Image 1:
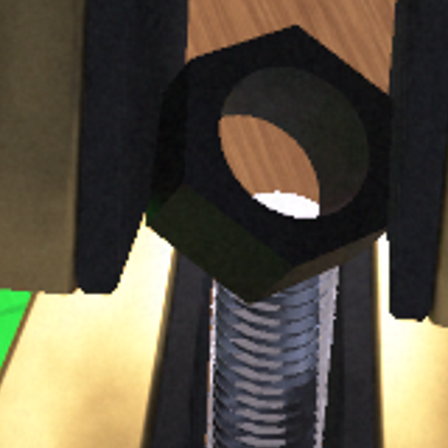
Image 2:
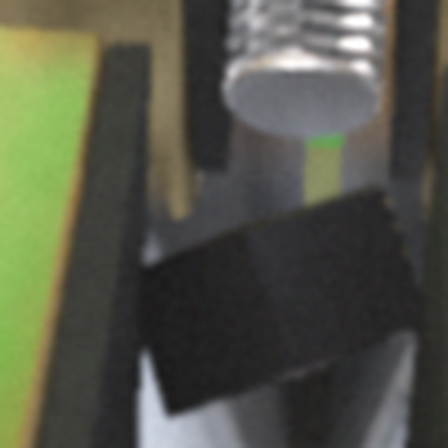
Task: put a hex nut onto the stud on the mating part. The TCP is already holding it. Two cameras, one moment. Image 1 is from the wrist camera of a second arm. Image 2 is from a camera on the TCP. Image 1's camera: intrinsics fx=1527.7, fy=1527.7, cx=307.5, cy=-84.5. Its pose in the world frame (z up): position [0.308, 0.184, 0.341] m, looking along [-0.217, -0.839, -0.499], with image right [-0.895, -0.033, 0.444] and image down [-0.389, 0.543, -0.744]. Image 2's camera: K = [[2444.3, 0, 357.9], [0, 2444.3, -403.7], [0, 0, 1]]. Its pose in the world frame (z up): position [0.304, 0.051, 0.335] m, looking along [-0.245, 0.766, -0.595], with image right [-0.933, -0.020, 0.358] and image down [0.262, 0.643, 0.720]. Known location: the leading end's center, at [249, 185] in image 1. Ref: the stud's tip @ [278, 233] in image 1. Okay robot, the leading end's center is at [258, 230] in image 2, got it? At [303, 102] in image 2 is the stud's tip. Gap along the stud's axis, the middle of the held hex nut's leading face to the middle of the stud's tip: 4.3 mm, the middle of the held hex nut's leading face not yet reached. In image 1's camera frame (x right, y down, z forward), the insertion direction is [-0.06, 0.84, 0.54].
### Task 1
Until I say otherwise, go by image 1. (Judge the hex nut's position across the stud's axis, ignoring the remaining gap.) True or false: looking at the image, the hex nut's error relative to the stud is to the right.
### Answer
False
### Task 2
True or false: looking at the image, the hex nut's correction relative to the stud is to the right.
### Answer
True
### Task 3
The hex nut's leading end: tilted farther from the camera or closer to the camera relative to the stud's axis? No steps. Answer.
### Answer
farther
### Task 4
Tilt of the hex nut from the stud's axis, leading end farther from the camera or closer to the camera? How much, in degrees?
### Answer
farther, 22.3°
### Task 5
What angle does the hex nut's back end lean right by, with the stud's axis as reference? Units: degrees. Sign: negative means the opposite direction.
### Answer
21.1
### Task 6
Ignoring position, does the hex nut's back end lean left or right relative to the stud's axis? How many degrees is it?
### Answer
right, 21.1°
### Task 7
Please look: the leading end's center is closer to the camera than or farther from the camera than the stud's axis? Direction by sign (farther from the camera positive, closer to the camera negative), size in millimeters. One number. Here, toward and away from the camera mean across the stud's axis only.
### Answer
-1.6
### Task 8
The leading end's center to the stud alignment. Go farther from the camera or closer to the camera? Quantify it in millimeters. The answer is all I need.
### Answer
farther, 1.6 mm
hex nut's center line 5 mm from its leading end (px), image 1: [294, 141]
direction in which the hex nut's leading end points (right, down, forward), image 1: [-0.40, 0.51, 0.76]
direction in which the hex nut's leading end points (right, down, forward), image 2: [-0.33, -0.90, 0.29]
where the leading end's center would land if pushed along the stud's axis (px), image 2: [265, 122]
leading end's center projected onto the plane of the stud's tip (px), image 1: [245, 256]
